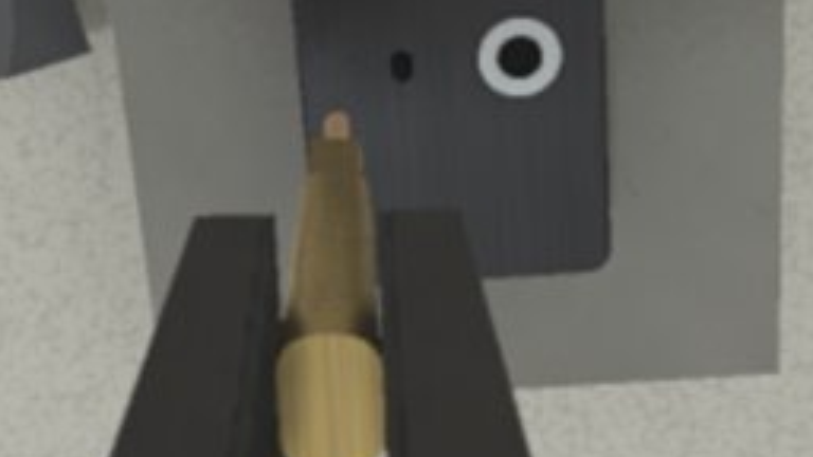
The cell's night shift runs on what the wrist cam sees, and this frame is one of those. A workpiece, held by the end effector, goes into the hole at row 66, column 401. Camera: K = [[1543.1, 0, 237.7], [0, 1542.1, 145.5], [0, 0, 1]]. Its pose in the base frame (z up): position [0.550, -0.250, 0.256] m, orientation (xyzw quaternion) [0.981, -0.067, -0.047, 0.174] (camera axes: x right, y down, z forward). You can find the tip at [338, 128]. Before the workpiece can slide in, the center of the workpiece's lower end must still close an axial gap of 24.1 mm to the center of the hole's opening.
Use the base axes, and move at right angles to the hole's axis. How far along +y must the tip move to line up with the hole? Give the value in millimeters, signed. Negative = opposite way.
-1.1
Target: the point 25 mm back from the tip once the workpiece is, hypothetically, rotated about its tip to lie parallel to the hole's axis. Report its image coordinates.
[335, 211]
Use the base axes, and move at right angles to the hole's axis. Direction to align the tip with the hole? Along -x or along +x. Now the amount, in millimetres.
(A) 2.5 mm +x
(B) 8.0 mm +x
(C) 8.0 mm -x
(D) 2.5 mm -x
B
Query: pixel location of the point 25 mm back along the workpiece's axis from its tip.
[335, 211]
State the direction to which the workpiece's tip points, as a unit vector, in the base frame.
[0.00, 0.00, -1.00]
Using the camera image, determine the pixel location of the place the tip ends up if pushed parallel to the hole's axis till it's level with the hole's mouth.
[339, 66]
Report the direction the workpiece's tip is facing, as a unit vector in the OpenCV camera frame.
[0.07, -0.35, 0.94]
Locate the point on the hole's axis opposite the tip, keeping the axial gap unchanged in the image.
[407, 129]
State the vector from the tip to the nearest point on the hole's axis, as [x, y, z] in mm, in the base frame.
[8.0, -1.1, 0.0]
